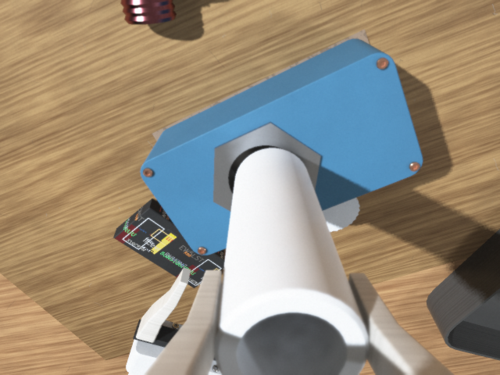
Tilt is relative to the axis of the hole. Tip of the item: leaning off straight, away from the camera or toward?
Away
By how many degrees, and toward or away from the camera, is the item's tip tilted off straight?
6 degrees, away from the camera.
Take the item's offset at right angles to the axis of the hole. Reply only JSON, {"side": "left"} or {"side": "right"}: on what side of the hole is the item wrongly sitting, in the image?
{"side": "right"}
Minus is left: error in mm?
3.4 mm
